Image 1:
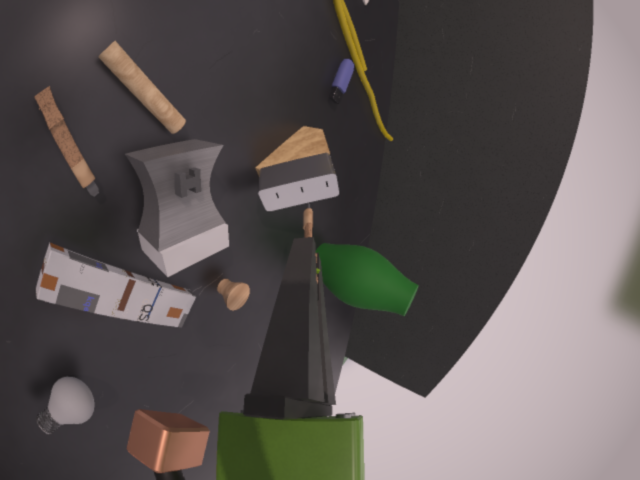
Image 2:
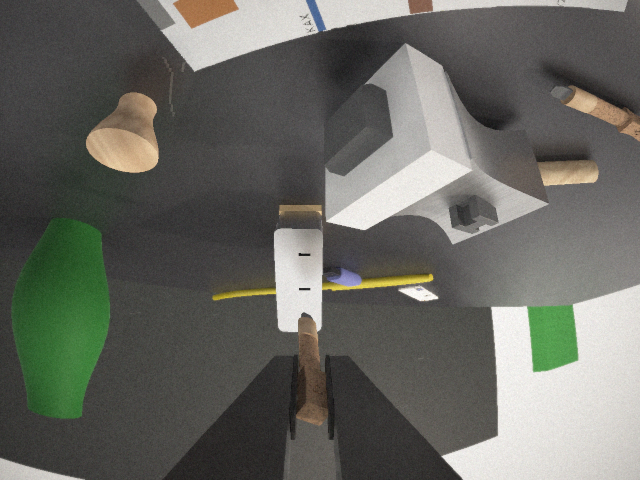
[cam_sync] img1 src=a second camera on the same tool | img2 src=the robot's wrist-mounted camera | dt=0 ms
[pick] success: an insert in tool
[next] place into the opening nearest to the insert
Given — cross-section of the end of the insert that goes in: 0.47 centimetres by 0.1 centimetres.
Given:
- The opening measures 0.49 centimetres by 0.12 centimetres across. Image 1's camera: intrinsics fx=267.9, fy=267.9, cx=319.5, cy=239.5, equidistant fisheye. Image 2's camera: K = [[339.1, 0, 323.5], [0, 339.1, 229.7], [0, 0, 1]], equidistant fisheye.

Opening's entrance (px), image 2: [304, 289]
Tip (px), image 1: [307, 204]
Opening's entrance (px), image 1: [302, 189]
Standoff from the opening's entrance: 15.6 mm
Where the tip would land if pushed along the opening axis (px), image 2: [307, 293]
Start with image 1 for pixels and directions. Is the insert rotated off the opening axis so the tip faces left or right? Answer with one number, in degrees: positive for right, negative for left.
5
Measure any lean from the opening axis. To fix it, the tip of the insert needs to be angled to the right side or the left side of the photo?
It needs to be angled to the left side.
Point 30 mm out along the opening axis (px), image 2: [302, 331]
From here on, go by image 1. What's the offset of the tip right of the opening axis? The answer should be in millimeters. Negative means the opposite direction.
2.2
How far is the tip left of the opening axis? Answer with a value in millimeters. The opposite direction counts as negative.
-2.2
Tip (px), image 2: [306, 314]
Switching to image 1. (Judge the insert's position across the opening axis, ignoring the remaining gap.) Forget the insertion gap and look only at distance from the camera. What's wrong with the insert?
Too close to the camera.
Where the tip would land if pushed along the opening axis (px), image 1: [305, 187]
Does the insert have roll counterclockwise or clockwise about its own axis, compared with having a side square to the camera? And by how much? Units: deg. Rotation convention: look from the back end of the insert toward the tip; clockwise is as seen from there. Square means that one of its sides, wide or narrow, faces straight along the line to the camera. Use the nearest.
Hard to tell from this view: somewhere between 33° clockwise and 9° counterclockwise. A closer look or another angle would help.
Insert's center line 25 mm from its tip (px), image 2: [308, 350]
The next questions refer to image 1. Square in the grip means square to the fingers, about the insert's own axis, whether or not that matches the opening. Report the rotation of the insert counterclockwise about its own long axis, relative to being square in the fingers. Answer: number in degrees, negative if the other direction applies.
-29
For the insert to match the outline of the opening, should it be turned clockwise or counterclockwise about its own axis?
Counterclockwise
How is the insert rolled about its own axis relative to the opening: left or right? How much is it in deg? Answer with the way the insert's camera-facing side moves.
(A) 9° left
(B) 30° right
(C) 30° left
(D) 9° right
B
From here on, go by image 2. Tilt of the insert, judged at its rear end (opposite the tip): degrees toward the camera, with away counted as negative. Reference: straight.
5°
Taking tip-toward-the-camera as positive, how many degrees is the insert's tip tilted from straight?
-5 degrees
